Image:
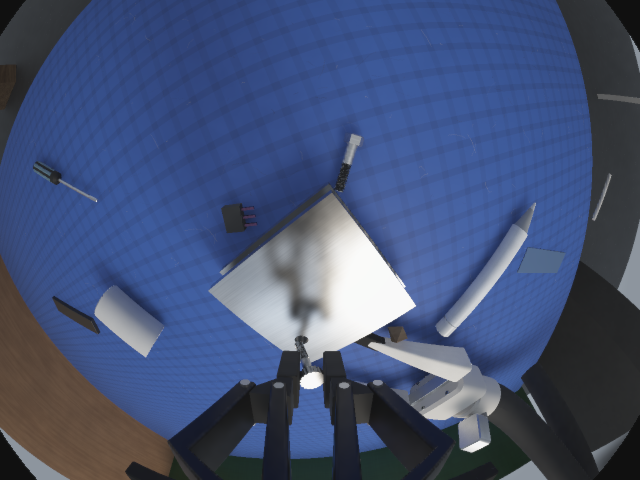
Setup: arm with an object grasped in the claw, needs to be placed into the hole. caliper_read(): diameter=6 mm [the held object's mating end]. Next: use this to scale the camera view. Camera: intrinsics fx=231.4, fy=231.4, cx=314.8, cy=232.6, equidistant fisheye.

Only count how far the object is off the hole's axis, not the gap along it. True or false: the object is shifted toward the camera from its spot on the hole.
False
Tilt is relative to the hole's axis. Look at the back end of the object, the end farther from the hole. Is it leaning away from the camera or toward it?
Toward it
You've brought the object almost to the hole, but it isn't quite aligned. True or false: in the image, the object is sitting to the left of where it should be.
True
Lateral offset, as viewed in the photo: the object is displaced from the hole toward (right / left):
Left
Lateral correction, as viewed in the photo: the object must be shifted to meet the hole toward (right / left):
Right
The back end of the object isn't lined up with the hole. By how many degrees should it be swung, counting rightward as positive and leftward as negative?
-14.3°
